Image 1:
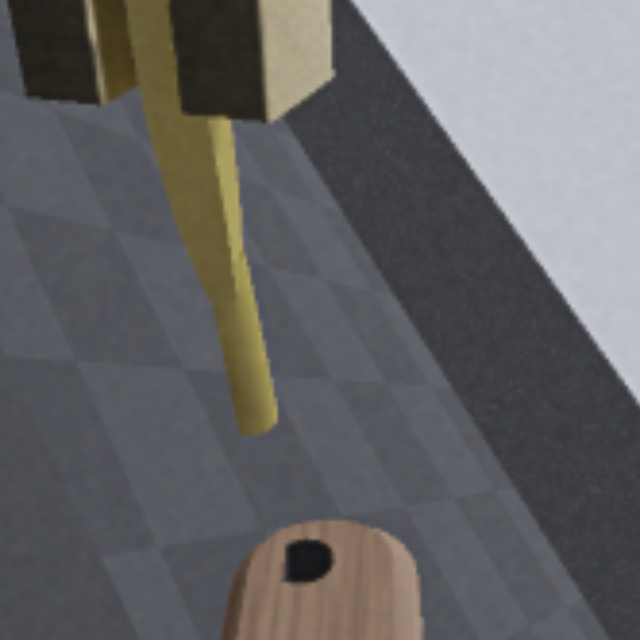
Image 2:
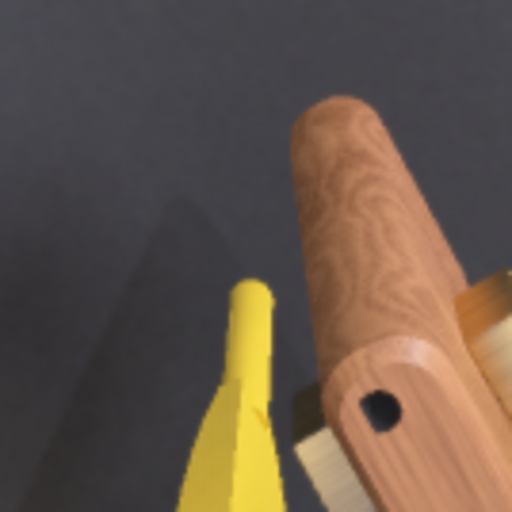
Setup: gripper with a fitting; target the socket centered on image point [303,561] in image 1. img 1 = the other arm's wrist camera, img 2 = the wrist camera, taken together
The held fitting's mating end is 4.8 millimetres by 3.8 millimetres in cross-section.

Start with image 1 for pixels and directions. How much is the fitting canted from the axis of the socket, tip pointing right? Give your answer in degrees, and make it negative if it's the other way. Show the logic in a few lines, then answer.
Tip at (255, 421)
30 mm back along its center line: (197, 150)
If it were straight, that would be at (223, 148)
The difference has a component of 26.6 px left
At about 10.62 px/mm, that's 26.6 / 10.62 = 2.5 mm
Its back end leans asin(2.5 / 30) = 5° that way, so its tip points right
So: 5
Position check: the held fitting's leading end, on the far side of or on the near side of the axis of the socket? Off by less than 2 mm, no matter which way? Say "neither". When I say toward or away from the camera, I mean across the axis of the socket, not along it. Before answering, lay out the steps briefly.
Image 1: tip at (255, 421), socket at (303, 561)
Image 2: tip at (251, 299), socket at (379, 411)
Let g be the gap along the axis, d the offset away from image 1's camera, and s the offset to the right in image 1
s ≈ -3.0 mm
In image 1 it looks 13.4 mm out along the axis: 0.76 g + 0.65 d + 0.01 s = 13.4
In image 2 it looks -12.9 mm out along the axis: 0.63 g - 0.7 d - 0.35 s = -12.9
Solving: g = 0.4 mm, d = 20.2 mm
So: Far side
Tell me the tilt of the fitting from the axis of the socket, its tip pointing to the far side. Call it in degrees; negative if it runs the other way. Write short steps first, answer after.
If it were straight, the fitting would be seen about 55° from end-on
It's seen about 57° from end-on
Its back end leans 57 - 55 = 2° to the far side, so its tip points to the near side
So: -2
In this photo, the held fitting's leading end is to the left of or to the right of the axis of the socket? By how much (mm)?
Left, 3.0 mm
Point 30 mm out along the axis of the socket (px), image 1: (269, 242)
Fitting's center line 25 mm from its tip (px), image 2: (238, 481)
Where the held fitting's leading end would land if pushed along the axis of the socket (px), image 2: (251, 297)
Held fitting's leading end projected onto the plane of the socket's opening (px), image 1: (255, 424)
